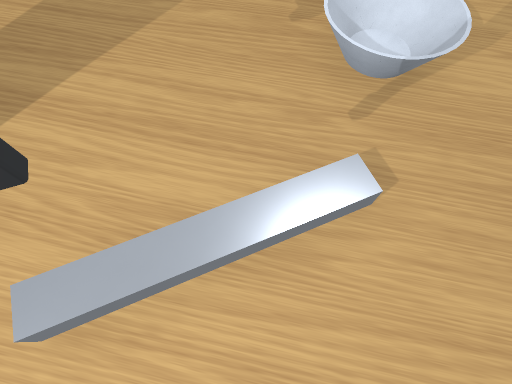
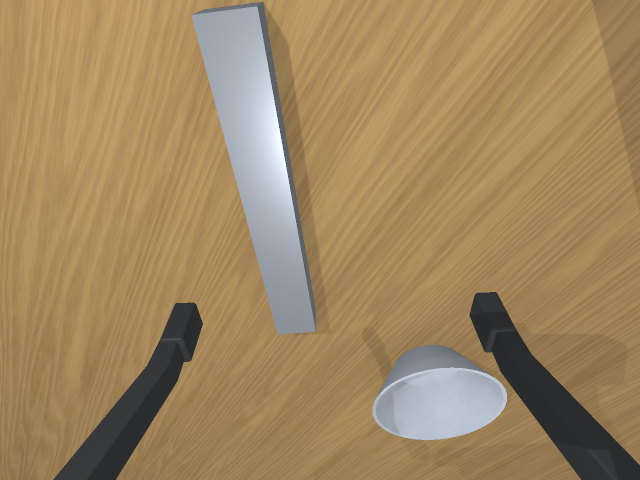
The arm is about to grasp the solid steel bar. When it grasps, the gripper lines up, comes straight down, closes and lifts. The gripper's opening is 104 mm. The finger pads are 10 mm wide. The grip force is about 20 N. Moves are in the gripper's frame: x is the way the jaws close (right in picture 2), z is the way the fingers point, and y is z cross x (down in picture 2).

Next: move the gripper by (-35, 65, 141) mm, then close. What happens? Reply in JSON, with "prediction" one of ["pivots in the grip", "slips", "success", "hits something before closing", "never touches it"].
{"prediction": "pivots in the grip"}

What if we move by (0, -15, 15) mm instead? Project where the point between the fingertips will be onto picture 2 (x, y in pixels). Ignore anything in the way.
(332, 253)

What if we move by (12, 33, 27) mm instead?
(358, 313)
